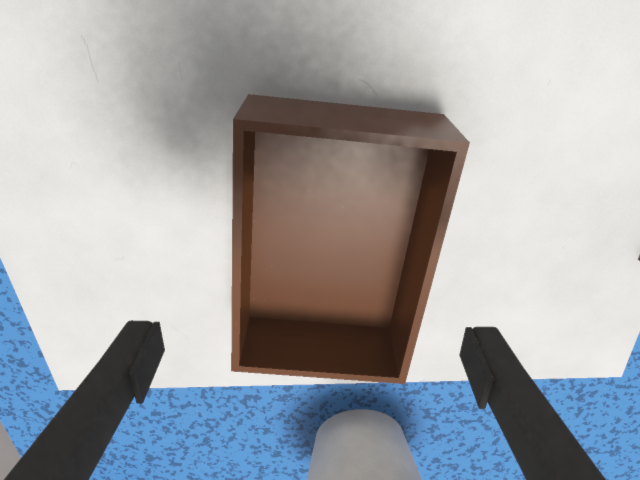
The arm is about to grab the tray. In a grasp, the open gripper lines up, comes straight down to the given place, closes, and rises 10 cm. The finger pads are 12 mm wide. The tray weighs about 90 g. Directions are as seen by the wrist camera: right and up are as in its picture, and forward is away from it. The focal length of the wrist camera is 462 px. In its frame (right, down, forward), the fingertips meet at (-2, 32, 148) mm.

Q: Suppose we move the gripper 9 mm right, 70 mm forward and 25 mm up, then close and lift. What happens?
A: It's held firmly, and lifts cleanly.

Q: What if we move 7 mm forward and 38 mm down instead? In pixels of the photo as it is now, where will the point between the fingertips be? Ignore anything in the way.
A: (313, 448)

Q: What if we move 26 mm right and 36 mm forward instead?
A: (379, 318)

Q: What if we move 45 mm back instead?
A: (309, 380)
